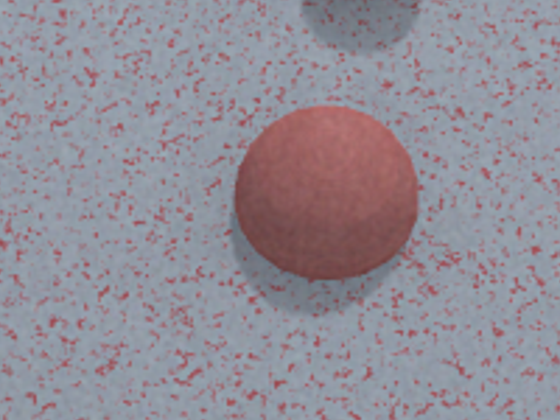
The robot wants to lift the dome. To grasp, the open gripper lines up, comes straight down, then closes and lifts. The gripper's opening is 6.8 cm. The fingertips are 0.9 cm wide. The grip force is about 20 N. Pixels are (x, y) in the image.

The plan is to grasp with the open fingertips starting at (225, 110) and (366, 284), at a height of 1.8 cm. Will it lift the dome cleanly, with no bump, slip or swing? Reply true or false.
false
